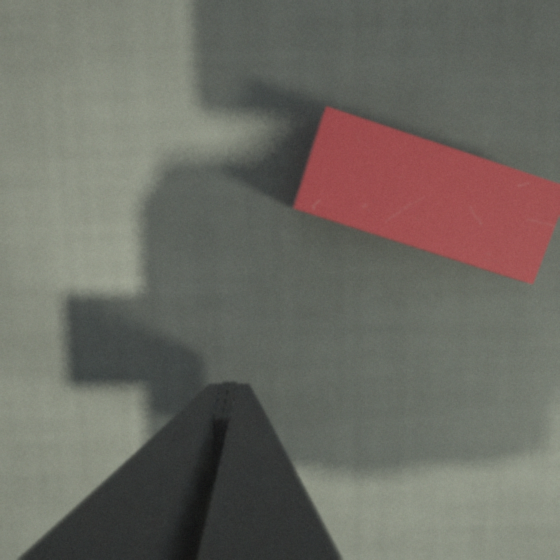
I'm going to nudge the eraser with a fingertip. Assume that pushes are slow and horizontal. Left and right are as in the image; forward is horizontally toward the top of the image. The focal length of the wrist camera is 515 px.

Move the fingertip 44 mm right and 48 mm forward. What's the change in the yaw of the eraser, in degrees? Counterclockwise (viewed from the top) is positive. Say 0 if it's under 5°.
0

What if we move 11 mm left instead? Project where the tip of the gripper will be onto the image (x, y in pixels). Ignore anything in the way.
(187, 415)

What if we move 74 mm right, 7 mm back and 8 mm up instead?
(546, 452)
